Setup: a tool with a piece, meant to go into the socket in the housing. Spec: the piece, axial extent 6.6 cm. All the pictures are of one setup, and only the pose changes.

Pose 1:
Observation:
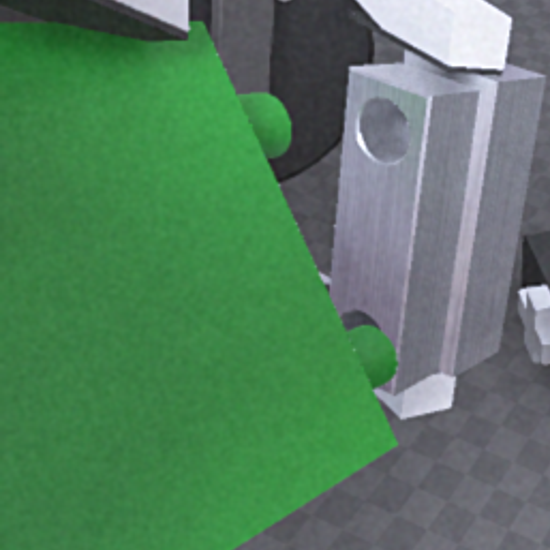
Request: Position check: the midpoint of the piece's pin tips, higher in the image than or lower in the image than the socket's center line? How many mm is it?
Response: Higher, 1.9 mm

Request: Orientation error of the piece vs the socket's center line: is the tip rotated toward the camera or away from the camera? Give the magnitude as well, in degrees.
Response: 0 deg

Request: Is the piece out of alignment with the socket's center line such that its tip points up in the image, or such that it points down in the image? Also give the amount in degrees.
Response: 0 deg

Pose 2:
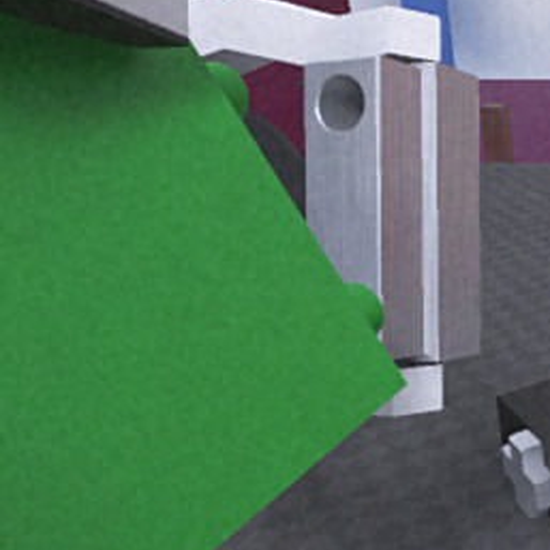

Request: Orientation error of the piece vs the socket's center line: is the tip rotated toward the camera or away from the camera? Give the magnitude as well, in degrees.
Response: Away, 8 deg

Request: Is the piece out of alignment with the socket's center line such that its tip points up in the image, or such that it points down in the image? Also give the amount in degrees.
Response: Up, 16 deg

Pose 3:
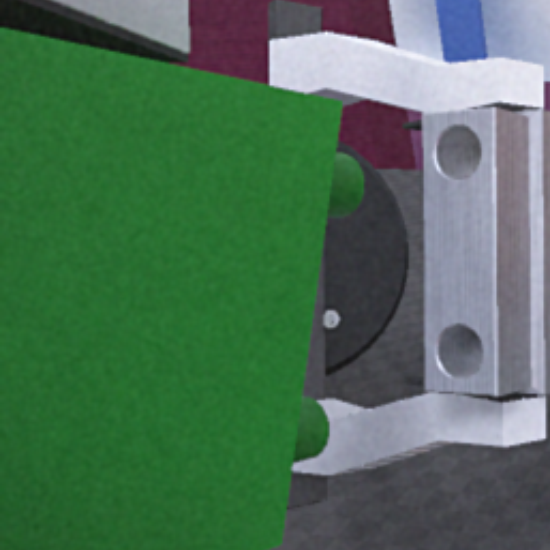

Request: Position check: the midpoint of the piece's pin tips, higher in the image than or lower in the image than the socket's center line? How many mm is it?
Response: Lower, 7.4 mm

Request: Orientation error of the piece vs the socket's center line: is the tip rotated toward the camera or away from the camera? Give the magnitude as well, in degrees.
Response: Toward, 2 deg

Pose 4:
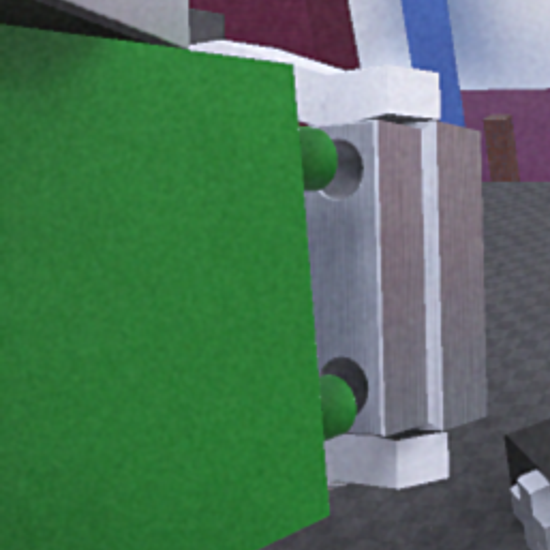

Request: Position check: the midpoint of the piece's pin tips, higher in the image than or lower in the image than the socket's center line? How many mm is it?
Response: Lower, 0.6 mm

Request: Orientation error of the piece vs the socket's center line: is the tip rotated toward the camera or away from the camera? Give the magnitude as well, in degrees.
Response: Toward, 4 deg

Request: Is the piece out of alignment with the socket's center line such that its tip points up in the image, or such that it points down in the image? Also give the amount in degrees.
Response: Up, 5 deg

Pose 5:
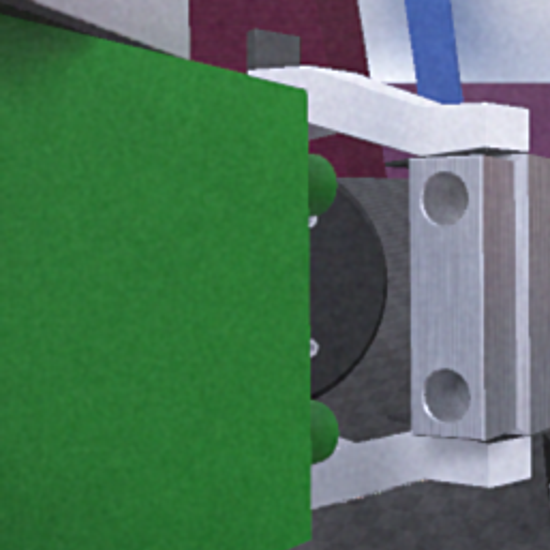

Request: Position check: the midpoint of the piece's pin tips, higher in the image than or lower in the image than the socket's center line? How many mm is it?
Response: 0.0 mm

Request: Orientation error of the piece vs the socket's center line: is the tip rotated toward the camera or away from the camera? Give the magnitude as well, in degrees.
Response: 0 deg

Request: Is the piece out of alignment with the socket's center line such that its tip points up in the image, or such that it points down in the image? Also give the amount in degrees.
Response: 0 deg

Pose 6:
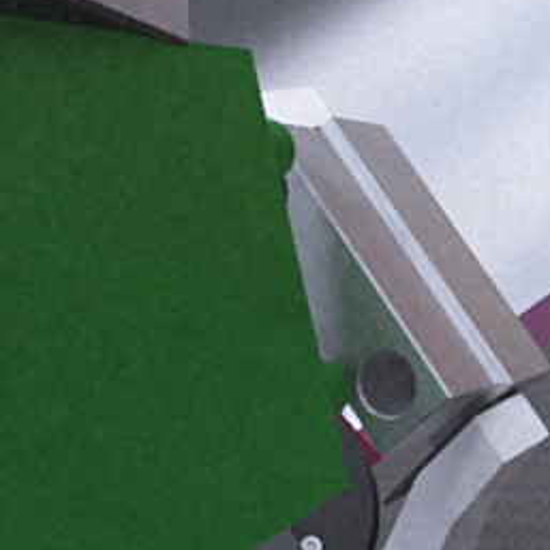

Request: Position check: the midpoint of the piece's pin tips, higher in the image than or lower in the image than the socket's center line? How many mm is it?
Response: Higher, 2.4 mm

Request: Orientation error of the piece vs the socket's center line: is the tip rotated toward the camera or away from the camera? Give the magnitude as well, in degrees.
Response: Away, 4 deg

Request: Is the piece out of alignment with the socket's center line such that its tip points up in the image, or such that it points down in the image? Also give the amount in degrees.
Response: Up, 6 deg

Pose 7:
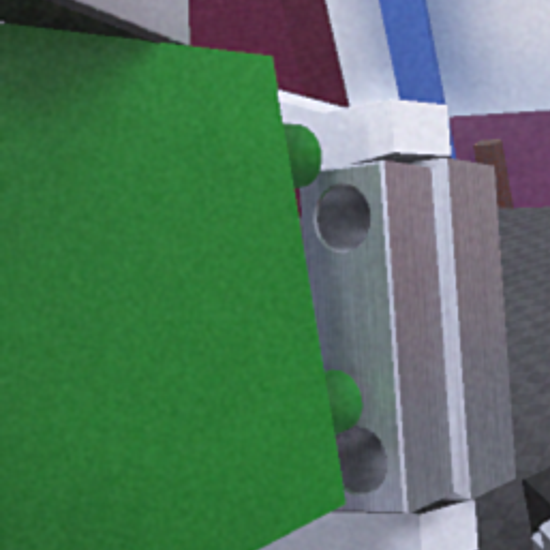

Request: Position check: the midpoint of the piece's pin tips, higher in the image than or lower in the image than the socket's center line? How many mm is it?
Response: Higher, 8.5 mm

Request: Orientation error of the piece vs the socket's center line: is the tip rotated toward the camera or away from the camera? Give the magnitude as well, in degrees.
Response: Toward, 3 deg

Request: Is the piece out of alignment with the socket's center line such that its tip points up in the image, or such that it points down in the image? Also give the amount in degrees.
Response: Up, 6 deg

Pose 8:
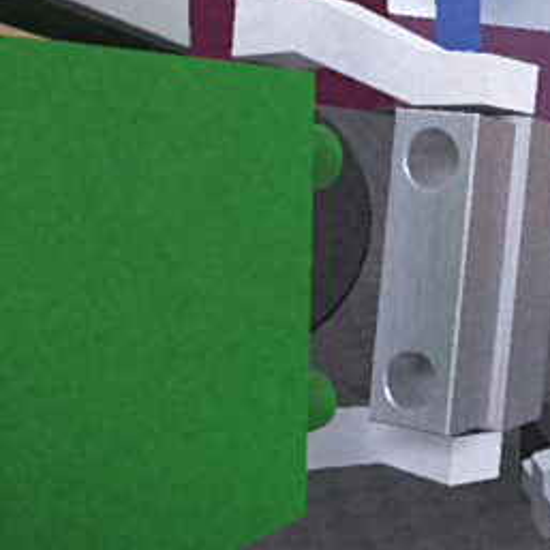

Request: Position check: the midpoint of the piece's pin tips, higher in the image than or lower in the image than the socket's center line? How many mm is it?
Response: Lower, 0.7 mm

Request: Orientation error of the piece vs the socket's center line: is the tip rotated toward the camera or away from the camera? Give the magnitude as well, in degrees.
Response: Toward, 1 deg

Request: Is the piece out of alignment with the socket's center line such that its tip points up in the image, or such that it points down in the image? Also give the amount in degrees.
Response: Up, 6 deg
